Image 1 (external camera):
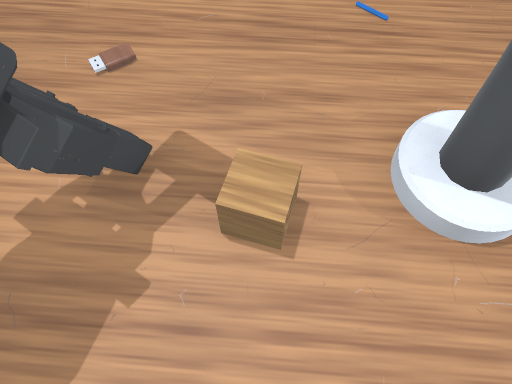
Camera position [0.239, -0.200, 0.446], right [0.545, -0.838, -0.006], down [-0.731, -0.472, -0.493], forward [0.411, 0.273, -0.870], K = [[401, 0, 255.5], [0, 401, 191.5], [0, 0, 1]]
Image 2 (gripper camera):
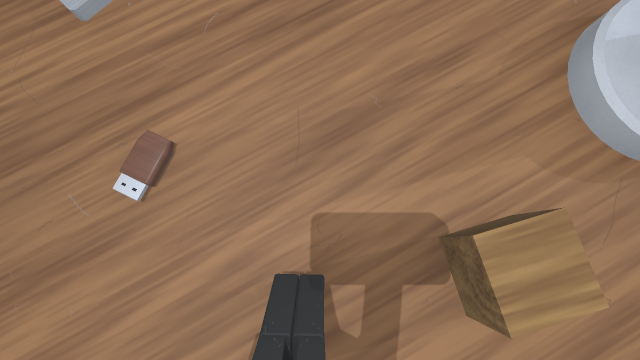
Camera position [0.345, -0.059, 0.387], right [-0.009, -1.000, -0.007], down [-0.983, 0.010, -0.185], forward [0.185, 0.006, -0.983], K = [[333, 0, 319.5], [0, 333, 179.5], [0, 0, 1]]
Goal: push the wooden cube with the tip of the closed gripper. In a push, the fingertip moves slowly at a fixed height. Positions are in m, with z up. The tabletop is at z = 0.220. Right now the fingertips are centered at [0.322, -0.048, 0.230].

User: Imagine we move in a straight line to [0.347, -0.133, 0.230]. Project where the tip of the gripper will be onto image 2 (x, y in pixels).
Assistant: [482, 235]

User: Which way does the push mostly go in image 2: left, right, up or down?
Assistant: right

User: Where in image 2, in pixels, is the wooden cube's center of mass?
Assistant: [511, 267]

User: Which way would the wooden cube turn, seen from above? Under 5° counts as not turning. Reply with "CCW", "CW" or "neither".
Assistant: CW

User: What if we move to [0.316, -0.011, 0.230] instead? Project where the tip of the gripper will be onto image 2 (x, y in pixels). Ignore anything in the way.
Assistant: [215, 307]
